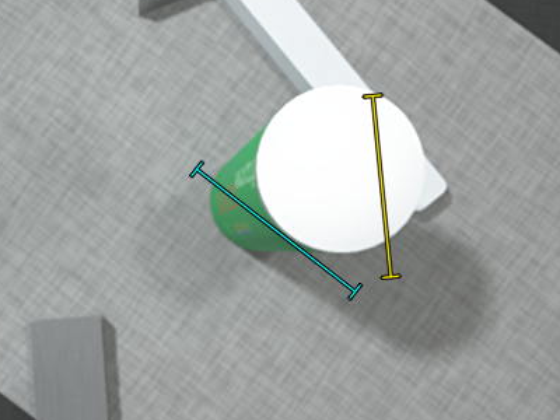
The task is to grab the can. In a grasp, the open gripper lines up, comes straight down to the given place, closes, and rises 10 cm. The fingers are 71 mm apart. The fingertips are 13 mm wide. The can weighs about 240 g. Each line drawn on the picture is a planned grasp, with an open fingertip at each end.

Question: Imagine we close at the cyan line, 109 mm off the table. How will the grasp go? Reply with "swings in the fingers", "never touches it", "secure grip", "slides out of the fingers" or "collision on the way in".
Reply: slides out of the fingers
